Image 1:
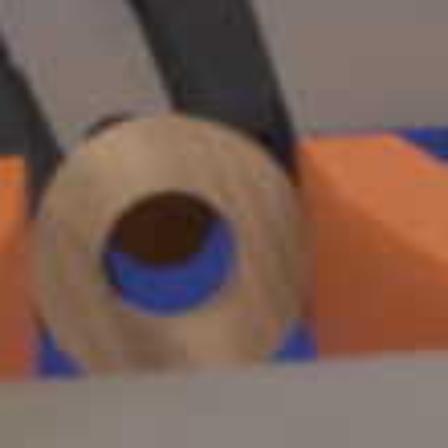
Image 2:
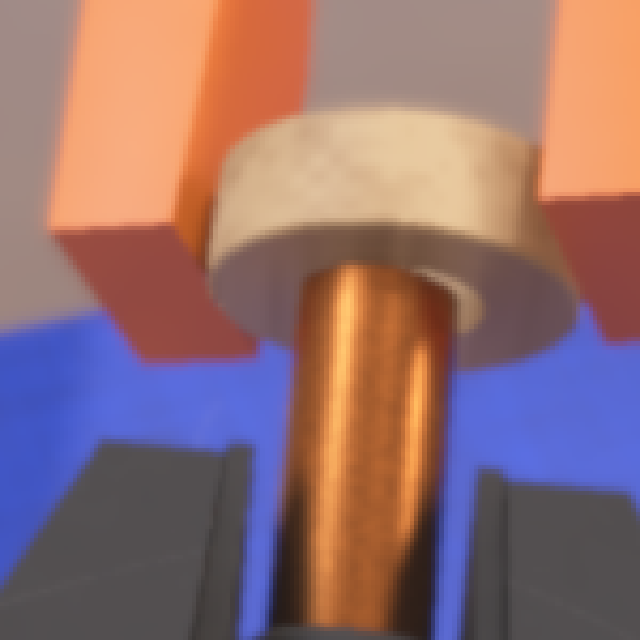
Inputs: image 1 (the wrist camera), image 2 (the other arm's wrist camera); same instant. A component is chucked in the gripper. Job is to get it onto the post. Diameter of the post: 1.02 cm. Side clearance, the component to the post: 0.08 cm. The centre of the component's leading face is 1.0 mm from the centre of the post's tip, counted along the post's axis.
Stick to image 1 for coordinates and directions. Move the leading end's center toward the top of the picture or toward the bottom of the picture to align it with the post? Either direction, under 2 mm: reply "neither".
up

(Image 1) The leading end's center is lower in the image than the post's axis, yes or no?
yes

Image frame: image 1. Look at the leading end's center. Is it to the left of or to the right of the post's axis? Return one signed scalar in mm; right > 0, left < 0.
0.5
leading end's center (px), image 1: (166, 250)
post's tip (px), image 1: (161, 213)
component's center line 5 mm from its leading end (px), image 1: (169, 256)
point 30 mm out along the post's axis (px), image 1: (182, 245)
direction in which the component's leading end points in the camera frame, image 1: [-0.03, -0.09, 1.00]
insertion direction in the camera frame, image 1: [-0.03, -0.09, 1.00]
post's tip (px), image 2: (379, 297)
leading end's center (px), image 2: (392, 304)
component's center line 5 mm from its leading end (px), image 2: (398, 233)
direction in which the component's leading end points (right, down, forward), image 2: [-0.10, 0.86, -0.51]
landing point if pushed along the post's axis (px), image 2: (391, 318)
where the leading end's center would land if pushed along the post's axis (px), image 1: (166, 249)

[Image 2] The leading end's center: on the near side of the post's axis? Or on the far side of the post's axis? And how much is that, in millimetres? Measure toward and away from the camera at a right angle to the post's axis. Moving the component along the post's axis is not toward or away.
far side, 3.2 mm

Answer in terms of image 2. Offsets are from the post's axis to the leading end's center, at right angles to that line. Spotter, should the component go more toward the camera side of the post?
Yes
